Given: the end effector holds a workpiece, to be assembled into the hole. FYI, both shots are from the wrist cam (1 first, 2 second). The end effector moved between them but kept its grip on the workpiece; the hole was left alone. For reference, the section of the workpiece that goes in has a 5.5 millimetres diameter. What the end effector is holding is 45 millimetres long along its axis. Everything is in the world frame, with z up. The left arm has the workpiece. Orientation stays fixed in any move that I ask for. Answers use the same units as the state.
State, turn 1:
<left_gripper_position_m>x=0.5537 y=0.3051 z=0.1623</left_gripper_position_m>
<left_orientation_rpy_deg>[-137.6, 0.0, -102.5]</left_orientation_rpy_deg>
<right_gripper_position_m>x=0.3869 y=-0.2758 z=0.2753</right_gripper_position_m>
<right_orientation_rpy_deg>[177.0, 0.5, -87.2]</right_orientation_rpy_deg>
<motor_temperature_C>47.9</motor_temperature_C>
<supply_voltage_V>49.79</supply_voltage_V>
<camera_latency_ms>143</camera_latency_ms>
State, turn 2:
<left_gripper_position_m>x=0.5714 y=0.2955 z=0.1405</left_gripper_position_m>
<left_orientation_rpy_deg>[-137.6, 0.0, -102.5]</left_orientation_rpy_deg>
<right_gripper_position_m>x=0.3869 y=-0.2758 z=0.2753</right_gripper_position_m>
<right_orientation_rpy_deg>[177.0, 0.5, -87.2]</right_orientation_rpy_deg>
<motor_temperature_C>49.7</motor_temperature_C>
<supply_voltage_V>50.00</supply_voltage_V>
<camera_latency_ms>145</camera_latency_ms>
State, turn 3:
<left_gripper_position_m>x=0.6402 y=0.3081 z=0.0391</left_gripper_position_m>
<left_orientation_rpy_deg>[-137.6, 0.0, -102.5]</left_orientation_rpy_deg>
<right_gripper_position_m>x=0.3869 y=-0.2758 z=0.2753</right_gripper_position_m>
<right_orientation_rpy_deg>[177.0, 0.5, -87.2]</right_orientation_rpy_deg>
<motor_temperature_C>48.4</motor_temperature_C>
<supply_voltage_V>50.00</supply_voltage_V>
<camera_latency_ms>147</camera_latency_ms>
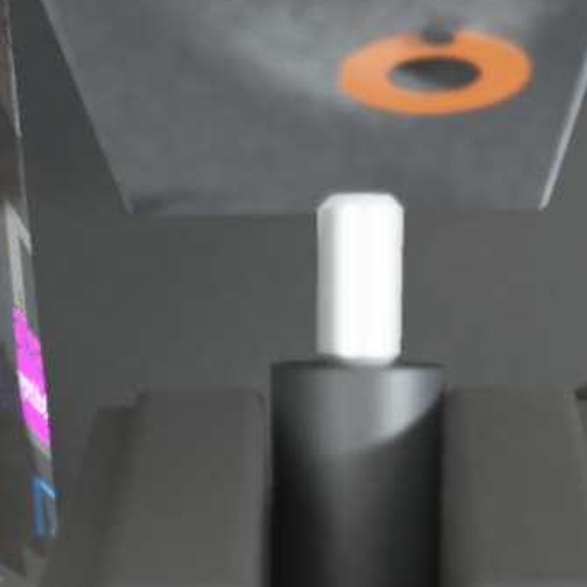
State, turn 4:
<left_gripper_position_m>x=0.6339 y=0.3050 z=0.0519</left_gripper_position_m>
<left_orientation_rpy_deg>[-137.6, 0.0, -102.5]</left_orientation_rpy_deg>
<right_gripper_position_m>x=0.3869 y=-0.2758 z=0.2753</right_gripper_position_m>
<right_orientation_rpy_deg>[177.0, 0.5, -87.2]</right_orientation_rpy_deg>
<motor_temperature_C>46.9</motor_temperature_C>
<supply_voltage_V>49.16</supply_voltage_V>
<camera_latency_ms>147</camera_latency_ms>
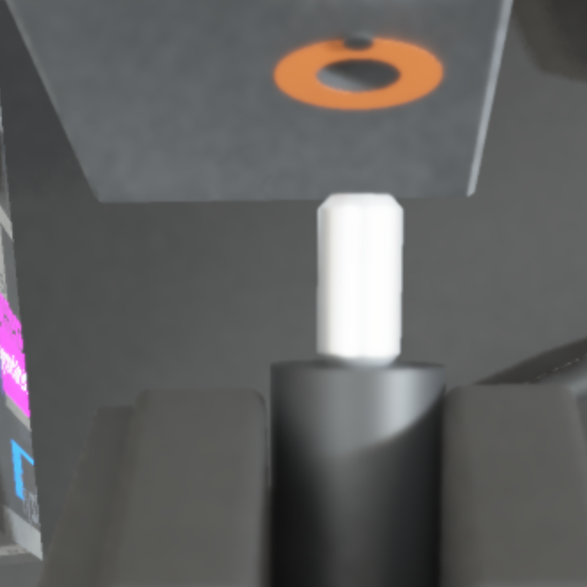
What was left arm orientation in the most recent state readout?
[-137.6, 0.0, -102.5]
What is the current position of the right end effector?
x=0.3869 y=-0.2758 z=0.2753
